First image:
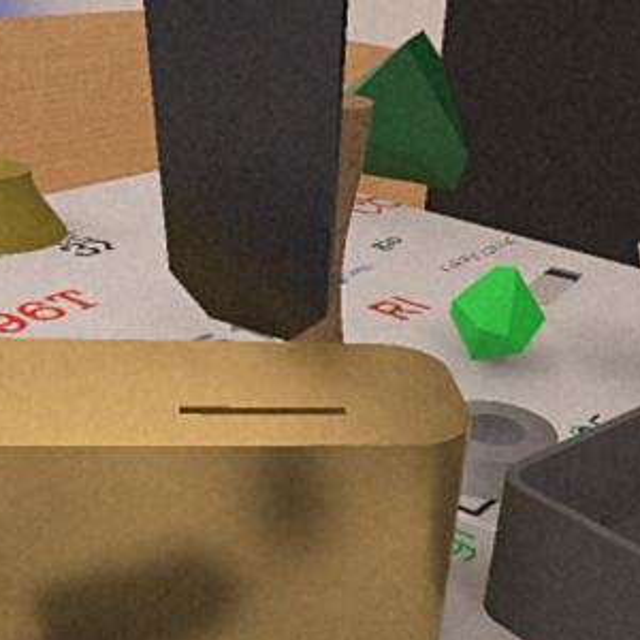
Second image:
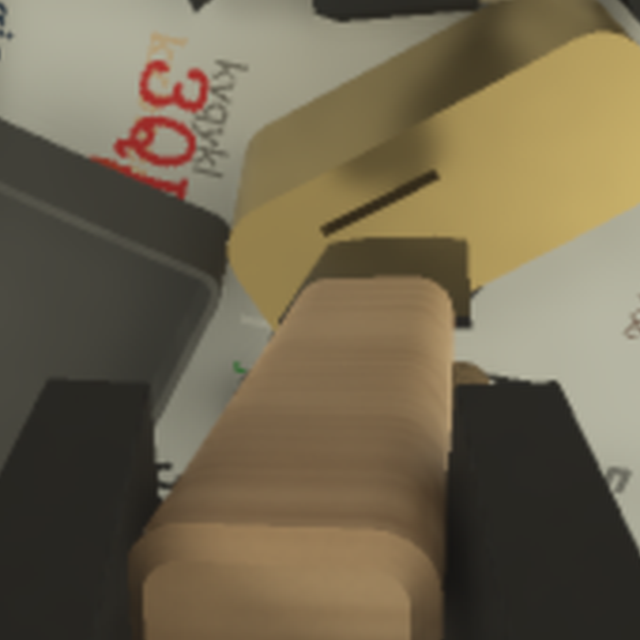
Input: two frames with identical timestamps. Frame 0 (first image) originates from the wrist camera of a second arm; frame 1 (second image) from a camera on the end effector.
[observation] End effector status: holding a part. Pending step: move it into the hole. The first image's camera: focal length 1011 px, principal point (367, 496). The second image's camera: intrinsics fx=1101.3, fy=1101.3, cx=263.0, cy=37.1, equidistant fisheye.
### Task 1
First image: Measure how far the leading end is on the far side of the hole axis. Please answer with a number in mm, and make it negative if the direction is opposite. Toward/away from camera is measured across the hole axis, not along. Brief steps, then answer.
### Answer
The first image: leading end at (249, 328), hole at (263, 410)
The second image: leading end at (400, 239), hole at (379, 203)
Let g be the gap along the axis, d the offset away from the first image's camera, and s the offset to the right in the first image
s ≈ -2.7 mm
In the first image it looks 13.7 mm out along the axis: 0.89 g + 0.45 d = 13.7
In the second image it looks 7.8 mm out along the axis: 0.43 g + 0.85 d + 0.31 s = 7.8
Solving: g = 13.8 mm, d = 3.2 mm
Final answer: 3.2
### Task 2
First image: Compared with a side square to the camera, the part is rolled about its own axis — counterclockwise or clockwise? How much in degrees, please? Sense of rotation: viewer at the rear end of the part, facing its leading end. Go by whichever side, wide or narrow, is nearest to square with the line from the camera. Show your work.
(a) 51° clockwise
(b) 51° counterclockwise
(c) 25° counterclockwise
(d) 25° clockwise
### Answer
Across its leading end, its midline runs from (210, 316) to (289, 340)
Square to the camera, that would run from (206, 328) to (292, 328)
So it's rolled about 25° clockwise
Final answer: d
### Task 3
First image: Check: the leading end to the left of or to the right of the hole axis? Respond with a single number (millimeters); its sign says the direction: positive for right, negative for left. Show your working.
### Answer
Leading end at (249, 328), hole at (263, 410)
Gap along the axis ≈ 13.8 mm
Pushed straight in, it lands at (248, 402)
Its miss has a component of 15.4 px left
Scale that way ≈ 5.79 px/mm
Offset = 15.4 / 5.79 = 2.7 mm
Final answer: -2.7
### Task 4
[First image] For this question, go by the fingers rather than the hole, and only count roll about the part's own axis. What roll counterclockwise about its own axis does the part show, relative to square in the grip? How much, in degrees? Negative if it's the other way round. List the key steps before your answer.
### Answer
Across its leading end, its midline runs from (210, 316) to (289, 340)
Square in the fingers, that would run from (211, 315) to (288, 341)
So it's rolled about 2° counterclockwise
Final answer: 2
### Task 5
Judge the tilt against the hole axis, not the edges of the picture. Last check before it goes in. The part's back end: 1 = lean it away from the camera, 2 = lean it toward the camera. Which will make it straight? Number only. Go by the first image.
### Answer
1
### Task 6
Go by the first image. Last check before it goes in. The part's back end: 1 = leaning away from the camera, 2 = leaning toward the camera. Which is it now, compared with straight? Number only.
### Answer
2
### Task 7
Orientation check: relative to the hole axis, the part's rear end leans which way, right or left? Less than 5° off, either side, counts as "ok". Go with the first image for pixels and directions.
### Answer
ok
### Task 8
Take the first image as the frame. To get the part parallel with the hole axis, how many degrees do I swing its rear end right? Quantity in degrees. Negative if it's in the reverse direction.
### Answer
1
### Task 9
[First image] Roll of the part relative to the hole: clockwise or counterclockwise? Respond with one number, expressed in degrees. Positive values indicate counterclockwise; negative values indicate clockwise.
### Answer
-27
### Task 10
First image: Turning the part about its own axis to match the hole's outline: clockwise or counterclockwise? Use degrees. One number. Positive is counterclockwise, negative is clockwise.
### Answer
27
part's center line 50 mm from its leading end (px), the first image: (243, 33)
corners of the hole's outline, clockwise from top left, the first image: (179, 406), (344, 407), (346, 415), (179, 414)
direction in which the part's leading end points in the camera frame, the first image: [-0.07, 0.64, 0.77]
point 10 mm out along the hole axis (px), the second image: (381, 224)
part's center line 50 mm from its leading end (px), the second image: (384, 292)
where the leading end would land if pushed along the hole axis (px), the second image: (396, 210)
